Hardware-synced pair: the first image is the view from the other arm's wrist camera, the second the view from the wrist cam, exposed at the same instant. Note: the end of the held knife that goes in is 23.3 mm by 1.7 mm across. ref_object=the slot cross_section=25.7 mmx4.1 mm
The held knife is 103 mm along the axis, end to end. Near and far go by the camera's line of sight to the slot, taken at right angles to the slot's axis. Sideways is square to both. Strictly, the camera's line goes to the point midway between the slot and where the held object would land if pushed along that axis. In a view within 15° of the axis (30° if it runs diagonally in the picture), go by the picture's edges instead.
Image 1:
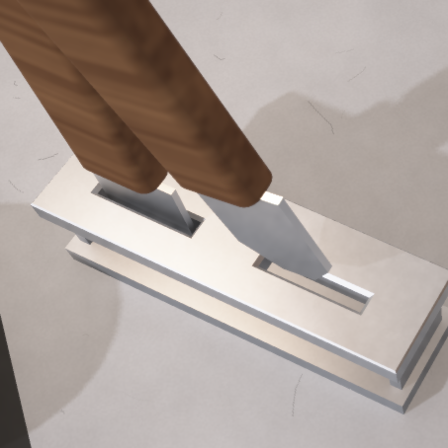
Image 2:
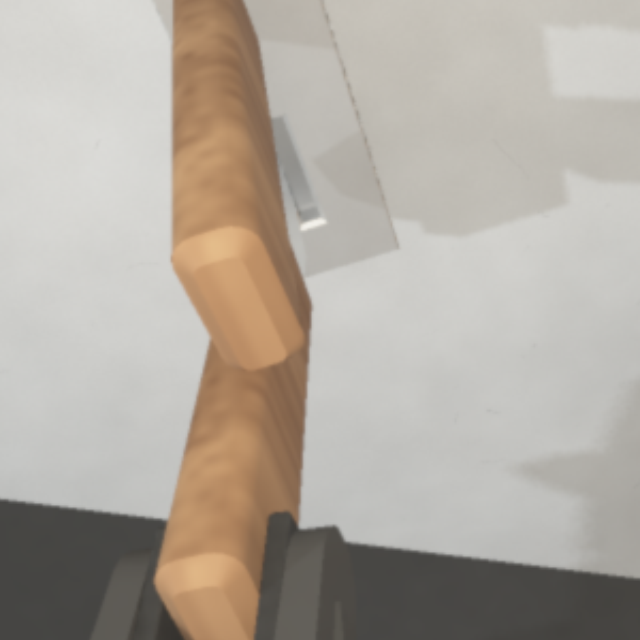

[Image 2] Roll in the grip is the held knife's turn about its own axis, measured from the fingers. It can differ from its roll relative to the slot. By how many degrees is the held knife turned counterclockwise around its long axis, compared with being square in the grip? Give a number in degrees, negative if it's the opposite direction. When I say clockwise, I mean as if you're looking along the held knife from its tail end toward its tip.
2
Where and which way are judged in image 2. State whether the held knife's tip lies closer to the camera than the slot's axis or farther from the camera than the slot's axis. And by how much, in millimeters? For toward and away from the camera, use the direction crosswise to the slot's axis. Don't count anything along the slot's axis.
Closer, 1 mm
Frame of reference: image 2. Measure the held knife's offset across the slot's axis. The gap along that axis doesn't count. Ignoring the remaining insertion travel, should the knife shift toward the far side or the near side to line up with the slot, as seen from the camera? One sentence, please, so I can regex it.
It should shift toward the far side.
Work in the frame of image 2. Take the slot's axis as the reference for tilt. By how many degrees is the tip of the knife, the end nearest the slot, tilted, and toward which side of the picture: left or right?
7° to the right
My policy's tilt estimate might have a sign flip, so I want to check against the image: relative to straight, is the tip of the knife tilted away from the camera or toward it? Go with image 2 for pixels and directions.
The tip is tilted away from the camera.
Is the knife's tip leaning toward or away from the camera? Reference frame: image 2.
It's leaning away from the camera.
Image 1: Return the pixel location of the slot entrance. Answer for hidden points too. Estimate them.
(312, 279)
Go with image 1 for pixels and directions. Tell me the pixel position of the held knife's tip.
(299, 272)
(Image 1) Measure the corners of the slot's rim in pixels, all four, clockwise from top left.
(267, 250), (368, 295), (359, 310), (257, 264)
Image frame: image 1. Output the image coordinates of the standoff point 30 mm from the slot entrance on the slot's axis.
(286, 201)
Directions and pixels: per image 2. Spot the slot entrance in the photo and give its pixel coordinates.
(293, 175)
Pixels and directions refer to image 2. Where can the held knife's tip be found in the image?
(285, 185)
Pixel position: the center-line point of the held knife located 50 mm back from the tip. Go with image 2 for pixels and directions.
(265, 330)
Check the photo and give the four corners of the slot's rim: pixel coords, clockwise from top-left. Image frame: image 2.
(262, 125), (283, 119), (321, 220), (302, 226)
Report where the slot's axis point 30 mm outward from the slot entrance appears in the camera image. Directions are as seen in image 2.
(310, 274)
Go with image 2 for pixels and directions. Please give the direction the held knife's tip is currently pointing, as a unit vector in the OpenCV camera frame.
[-0.05, -0.48, 0.87]
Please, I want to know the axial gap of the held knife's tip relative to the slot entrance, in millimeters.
5 mm
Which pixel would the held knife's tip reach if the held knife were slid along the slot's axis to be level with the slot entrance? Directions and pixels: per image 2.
(283, 172)
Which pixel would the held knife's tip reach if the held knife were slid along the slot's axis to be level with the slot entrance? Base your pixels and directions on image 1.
(303, 283)
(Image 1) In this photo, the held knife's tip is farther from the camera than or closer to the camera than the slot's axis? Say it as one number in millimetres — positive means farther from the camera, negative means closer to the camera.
0
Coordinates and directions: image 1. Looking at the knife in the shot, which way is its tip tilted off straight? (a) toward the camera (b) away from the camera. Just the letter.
a
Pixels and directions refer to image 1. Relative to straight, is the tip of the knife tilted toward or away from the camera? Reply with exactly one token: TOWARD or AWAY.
TOWARD
